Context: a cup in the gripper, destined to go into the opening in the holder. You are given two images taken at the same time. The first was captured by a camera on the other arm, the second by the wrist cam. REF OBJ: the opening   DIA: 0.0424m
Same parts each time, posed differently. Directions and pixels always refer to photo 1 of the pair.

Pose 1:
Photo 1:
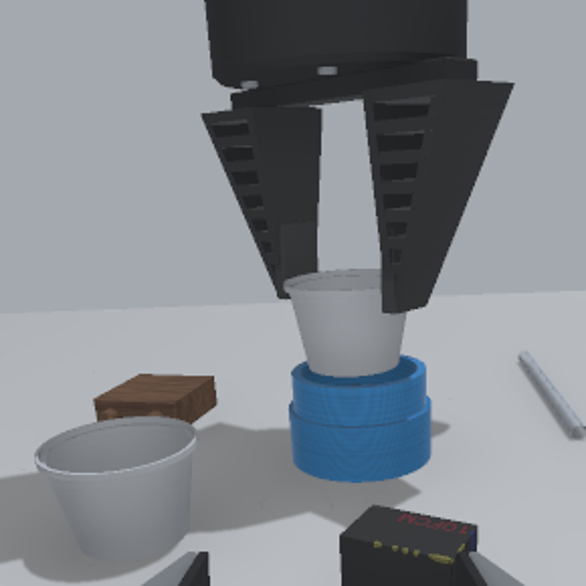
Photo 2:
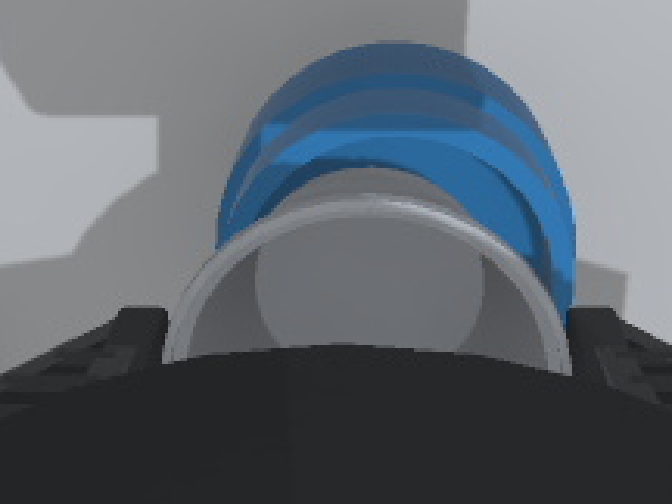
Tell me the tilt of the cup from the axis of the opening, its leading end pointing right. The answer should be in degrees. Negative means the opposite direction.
0
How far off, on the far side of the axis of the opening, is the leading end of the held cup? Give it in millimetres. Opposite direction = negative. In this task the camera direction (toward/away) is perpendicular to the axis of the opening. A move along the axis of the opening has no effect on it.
3
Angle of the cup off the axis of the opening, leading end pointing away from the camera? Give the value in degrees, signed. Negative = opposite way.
0

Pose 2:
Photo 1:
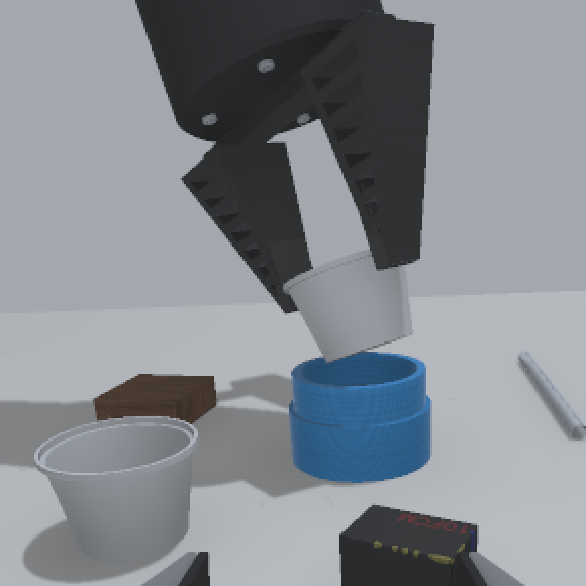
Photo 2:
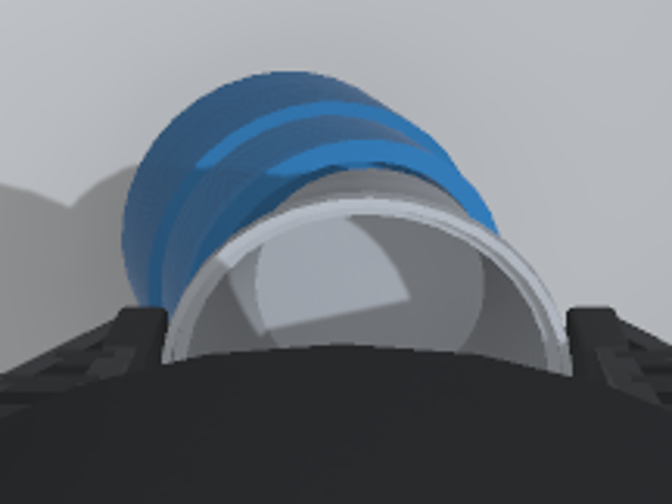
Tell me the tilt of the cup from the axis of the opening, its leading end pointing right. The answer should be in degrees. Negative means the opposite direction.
16
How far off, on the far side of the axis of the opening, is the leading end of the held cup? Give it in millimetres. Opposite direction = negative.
4
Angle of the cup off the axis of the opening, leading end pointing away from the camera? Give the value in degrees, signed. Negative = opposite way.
-15

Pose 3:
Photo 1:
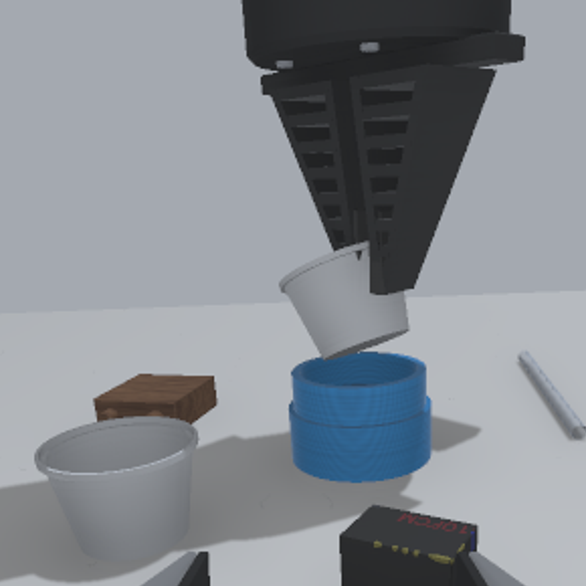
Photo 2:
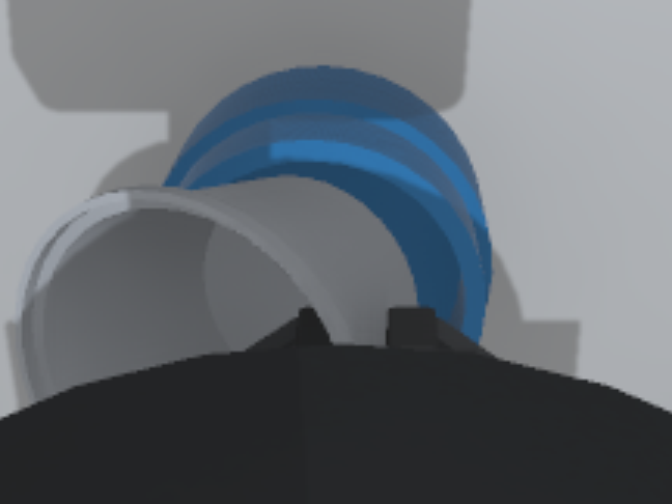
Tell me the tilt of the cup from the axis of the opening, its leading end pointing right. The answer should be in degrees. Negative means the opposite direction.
17
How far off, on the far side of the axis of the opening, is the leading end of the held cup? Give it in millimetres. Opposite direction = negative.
4
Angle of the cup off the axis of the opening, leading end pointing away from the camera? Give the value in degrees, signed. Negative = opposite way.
-19

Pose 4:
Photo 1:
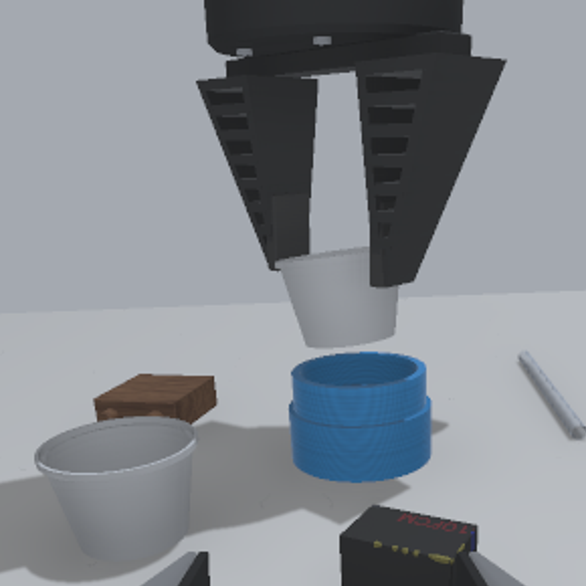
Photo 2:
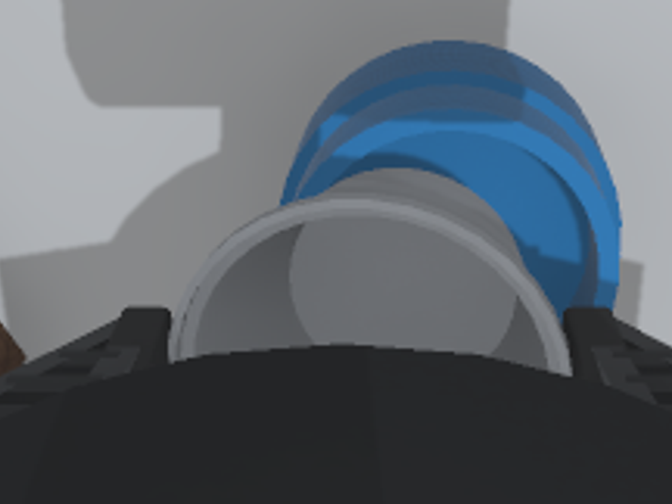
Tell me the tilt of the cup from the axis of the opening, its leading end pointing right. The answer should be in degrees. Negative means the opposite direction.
5
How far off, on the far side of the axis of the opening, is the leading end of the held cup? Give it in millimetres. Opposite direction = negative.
6
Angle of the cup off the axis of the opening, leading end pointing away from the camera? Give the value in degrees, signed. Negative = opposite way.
-4

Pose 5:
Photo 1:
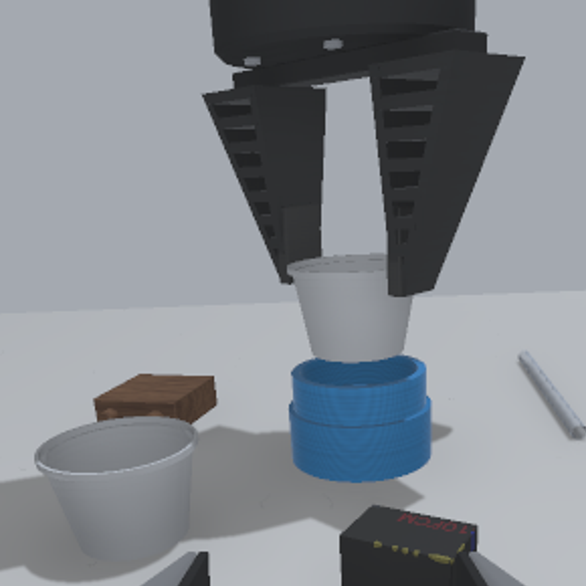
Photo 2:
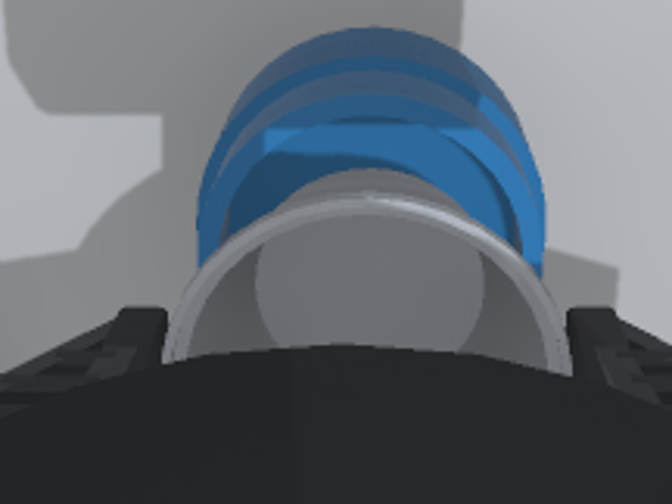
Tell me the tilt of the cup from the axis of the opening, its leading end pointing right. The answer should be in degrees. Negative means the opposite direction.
0
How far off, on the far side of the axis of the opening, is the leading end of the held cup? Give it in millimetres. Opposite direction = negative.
0
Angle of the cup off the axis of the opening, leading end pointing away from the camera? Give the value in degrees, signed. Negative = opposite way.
0
